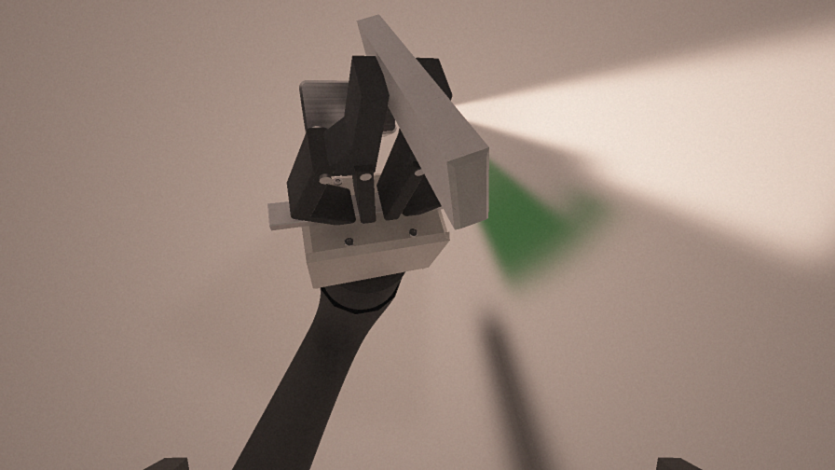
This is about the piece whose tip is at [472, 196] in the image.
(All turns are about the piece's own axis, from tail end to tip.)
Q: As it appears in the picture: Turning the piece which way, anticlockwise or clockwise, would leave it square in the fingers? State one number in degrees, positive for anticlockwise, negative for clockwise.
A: -17
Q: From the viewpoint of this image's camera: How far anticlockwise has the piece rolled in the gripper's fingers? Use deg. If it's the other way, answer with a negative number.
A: 17
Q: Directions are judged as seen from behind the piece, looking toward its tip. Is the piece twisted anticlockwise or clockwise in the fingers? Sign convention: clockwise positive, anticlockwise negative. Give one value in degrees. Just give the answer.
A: 17
